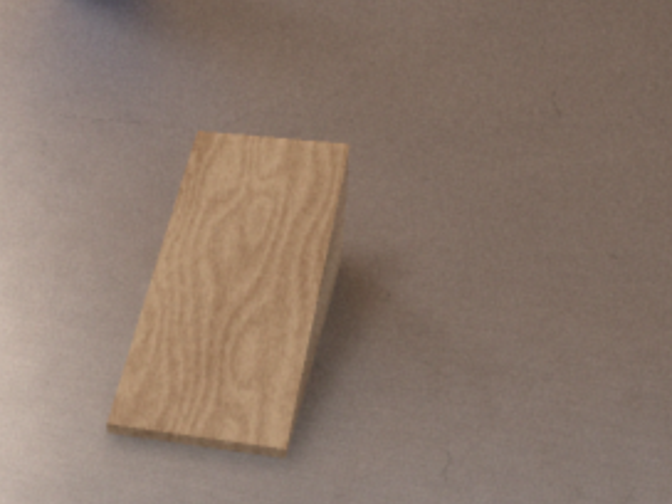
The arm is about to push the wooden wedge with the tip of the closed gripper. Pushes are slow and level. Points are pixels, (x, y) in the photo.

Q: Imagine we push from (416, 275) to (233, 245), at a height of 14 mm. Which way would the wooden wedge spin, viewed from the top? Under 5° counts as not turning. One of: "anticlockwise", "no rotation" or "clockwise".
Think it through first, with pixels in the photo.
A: In the photo, it goes mostly left.
The center of mass is at (247, 271).
The push's line passes above the center of mass.
Pushing left, above the center of mass, turns it counterclockwise.
Answer: anticlockwise
